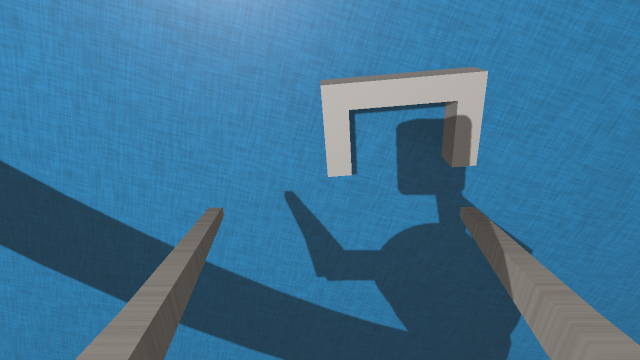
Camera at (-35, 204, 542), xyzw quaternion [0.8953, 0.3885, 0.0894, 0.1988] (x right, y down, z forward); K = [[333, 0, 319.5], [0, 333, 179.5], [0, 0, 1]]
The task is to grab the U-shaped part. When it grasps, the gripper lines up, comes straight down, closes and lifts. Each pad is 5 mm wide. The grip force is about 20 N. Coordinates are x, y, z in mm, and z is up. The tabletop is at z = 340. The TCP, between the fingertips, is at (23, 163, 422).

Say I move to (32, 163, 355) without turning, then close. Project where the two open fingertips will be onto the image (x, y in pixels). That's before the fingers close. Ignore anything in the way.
(263, 163) and (425, 163)

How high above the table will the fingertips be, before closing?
15 mm

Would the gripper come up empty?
No.

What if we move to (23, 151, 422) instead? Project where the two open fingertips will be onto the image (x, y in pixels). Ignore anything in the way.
(205, 227) and (436, 227)

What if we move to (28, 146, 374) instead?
(231, 191) and (406, 191)

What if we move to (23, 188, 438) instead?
(257, 192) and (538, 192)

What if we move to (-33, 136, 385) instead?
(116, 132) and (320, 132)

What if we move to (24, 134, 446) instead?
(157, 291) and (420, 290)

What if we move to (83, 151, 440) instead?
(300, 336) and (527, 335)

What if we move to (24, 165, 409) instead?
(234, 196) and (453, 196)

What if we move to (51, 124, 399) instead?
(226, 264) and (409, 264)
